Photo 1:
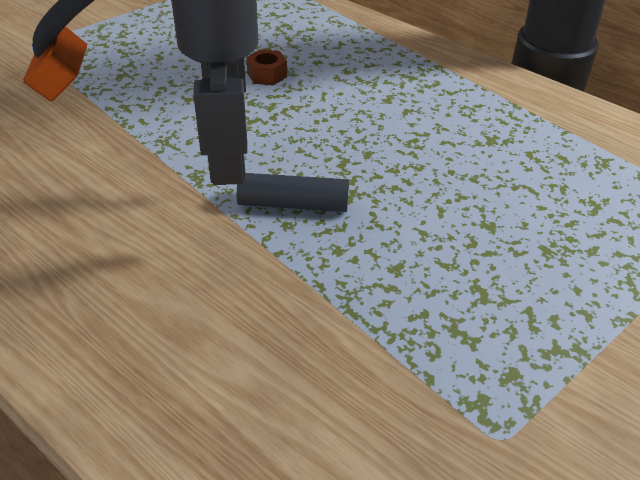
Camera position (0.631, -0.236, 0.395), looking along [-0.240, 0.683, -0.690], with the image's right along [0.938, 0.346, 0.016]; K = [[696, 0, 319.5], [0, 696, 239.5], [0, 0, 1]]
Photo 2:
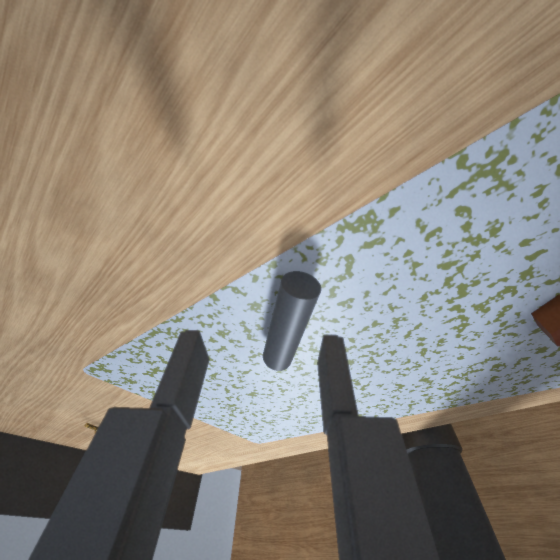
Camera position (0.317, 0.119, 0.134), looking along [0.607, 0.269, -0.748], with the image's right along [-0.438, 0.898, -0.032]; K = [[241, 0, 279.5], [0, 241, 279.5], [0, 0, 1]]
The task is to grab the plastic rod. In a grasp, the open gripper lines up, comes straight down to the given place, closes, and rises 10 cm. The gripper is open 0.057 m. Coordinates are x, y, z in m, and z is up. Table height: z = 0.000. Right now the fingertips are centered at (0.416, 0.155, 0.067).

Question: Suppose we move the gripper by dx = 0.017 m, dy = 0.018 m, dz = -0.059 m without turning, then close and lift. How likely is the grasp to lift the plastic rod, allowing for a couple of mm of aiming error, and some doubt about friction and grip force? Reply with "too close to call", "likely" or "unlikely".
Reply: likely

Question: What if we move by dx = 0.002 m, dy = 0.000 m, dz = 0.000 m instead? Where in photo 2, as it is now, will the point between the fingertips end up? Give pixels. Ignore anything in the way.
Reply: (260, 349)

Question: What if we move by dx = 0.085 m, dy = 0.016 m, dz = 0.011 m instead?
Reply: (233, 426)

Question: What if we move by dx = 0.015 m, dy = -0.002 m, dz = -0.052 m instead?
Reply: (257, 291)

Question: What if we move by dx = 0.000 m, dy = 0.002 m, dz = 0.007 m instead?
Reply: (265, 361)
